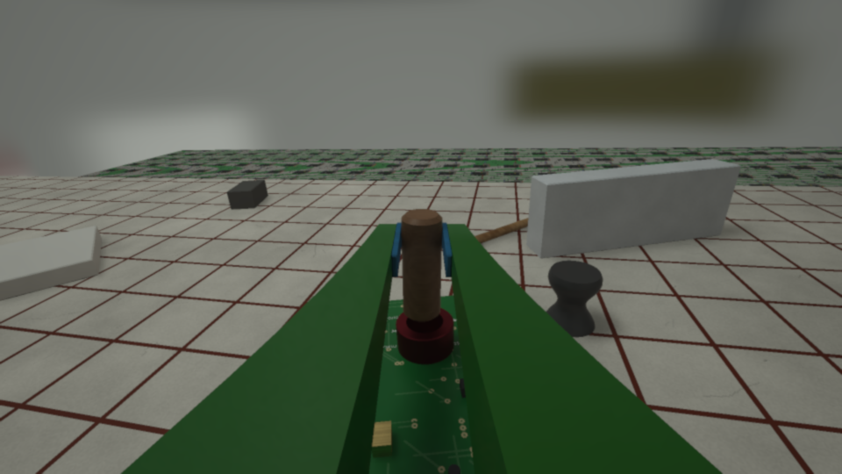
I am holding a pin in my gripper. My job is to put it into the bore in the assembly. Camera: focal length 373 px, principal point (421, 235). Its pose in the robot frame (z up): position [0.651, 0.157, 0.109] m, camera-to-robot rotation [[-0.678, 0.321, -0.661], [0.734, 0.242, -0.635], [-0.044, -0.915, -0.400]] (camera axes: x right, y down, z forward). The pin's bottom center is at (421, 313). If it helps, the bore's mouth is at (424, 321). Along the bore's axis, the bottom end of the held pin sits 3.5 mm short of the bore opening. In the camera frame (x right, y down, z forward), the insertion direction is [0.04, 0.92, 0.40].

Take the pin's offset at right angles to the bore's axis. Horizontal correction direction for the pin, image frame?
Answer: right

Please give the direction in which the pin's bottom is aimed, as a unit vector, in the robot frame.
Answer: [0.04, -0.02, -1.00]

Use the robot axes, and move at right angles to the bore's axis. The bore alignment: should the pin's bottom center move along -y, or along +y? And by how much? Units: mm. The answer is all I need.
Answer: +y, 0.7 mm

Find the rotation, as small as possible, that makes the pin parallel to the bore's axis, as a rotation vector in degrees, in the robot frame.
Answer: [1, 2, 0]

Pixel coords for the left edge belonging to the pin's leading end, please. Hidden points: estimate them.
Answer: (407, 313)

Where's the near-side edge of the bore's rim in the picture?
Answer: (425, 333)

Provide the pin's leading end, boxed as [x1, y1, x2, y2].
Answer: [407, 304, 436, 321]

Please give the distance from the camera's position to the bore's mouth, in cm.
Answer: 13.9 cm

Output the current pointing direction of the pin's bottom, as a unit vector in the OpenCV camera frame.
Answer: [0.00, 0.92, 0.38]

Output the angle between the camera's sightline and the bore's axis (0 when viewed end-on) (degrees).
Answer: 53 degrees

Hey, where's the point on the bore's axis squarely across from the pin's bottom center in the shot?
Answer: (424, 312)

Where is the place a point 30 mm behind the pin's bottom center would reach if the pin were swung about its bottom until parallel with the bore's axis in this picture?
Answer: (417, 236)

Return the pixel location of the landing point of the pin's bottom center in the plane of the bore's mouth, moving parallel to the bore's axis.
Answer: (422, 321)
